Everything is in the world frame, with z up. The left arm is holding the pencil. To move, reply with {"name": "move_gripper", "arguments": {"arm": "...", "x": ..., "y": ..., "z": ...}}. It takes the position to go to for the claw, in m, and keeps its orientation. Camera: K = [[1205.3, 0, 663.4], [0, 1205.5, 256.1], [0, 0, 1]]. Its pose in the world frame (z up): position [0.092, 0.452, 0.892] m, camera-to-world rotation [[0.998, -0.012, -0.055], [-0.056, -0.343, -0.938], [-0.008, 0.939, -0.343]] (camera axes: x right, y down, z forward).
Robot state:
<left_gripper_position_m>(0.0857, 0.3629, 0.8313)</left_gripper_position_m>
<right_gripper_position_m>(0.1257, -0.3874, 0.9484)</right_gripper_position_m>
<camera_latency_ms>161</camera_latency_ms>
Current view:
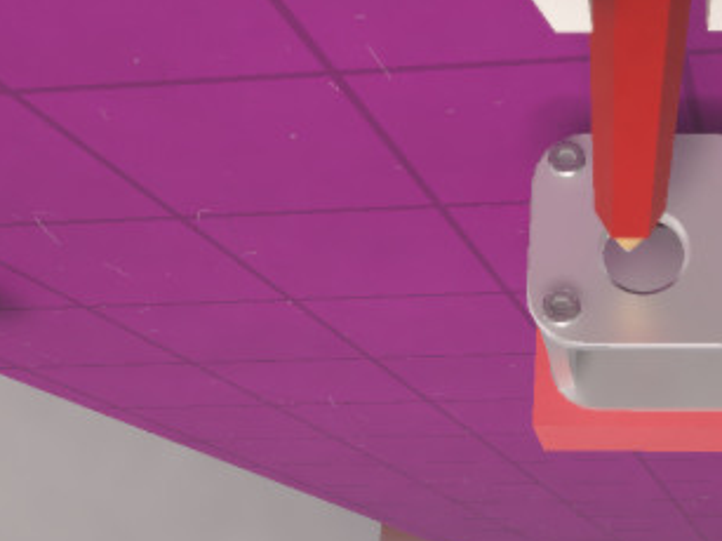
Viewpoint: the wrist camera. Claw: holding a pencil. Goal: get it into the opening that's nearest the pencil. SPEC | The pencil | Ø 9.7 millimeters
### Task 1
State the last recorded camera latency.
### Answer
161 ms
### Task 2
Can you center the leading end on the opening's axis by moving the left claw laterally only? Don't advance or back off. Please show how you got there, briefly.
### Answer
Now at (0.0857, 0.3629, 0.8313)
Move by (0.0022, -0.0001, -0.0027)
x: 0.0857 + 0.0022 = 0.0879
y: 0.3629 - 0.0001 = 0.3628
z: 0.8313 - 0.0027 = 0.8286
Final answer: {"name": "move_gripper", "arguments": {"arm": "left", "x": 0.0879, "y": 0.3628, "z": 0.8286}}
